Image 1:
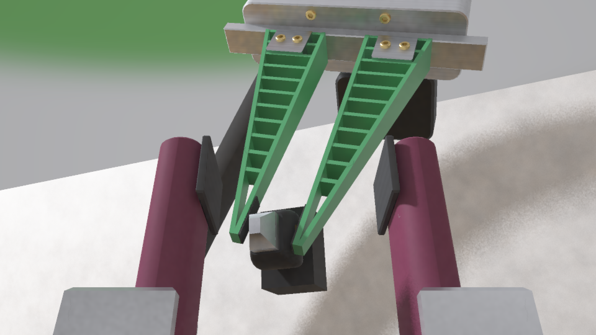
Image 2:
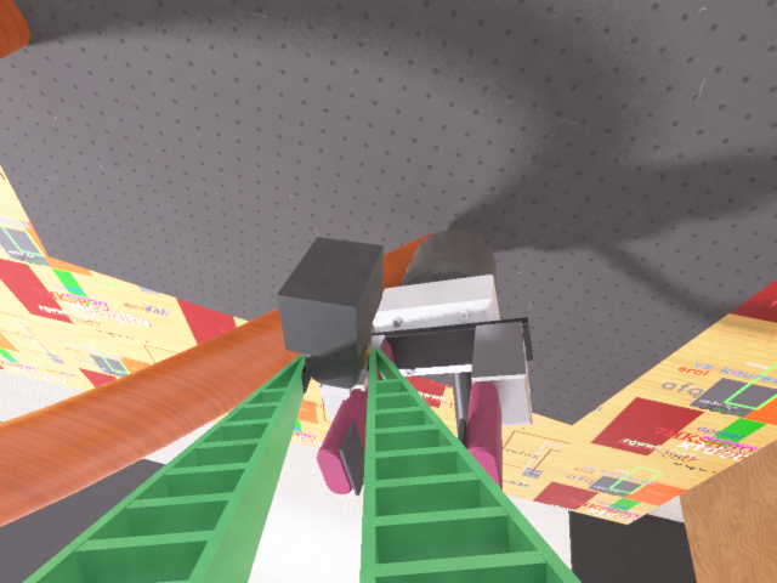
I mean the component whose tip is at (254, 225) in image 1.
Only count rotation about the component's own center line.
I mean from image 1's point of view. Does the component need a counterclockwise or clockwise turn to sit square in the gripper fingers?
Clockwise
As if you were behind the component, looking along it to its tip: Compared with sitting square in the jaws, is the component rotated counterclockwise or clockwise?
Clockwise
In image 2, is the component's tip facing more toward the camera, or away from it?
Away
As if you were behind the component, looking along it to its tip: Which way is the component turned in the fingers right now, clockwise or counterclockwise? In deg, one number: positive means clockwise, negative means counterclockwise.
16
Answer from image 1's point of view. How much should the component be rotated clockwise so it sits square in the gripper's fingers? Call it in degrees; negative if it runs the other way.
16
